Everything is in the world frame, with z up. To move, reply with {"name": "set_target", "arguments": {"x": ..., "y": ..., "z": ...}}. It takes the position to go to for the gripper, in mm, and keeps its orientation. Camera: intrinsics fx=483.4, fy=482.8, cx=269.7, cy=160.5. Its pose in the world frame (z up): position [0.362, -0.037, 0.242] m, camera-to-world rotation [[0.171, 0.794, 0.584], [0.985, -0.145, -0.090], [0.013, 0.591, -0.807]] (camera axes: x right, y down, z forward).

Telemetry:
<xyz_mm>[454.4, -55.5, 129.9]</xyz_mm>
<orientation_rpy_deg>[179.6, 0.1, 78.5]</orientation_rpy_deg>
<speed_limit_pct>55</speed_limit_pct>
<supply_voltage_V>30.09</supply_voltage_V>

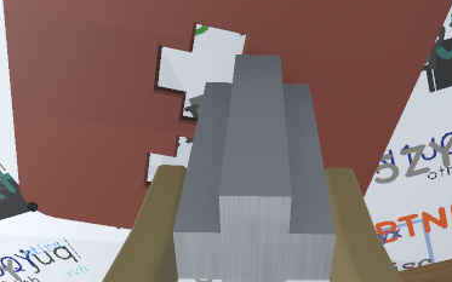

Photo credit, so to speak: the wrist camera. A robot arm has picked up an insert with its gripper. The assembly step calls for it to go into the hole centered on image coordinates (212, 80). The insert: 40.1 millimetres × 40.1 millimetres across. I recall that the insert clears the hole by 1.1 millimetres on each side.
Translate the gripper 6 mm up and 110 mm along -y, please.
{"name": "set_target", "arguments": {"x": 454.4, "y": -165.5, "z": 135.9}}
